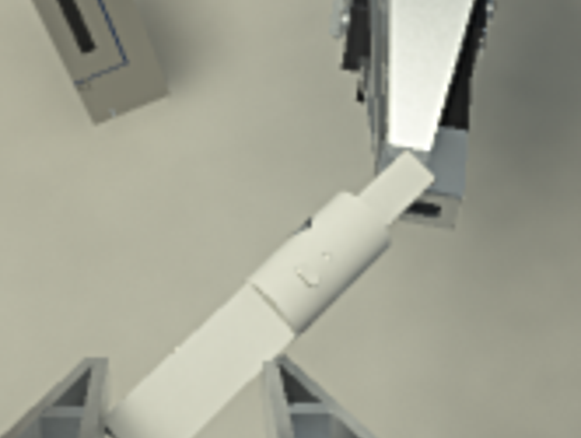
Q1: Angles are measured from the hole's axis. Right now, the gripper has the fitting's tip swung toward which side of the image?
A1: Right
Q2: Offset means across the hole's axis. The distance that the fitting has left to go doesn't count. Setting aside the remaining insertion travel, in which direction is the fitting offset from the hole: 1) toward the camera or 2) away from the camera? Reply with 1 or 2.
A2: 1
